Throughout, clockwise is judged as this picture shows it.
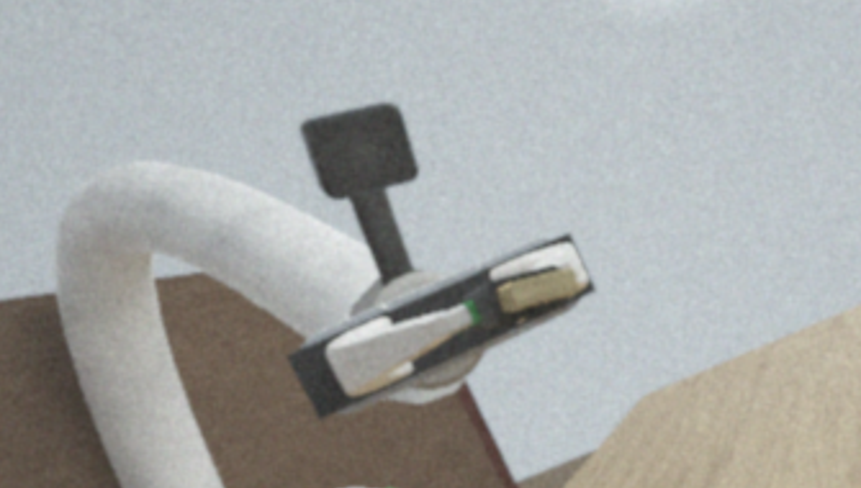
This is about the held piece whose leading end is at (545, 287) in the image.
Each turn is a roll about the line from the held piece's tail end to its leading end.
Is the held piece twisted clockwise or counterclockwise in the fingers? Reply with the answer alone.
clockwise

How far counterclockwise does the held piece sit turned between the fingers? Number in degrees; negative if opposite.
-9
